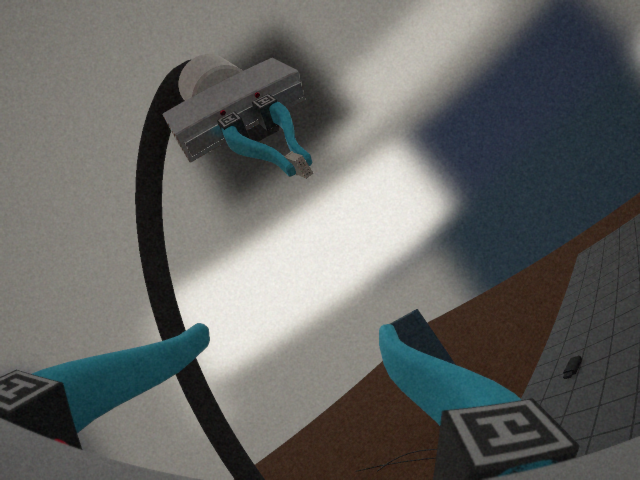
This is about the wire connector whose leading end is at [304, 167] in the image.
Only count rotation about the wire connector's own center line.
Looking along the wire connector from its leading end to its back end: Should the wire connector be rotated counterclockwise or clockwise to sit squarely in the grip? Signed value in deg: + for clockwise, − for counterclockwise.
+8.2
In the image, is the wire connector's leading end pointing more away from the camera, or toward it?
toward
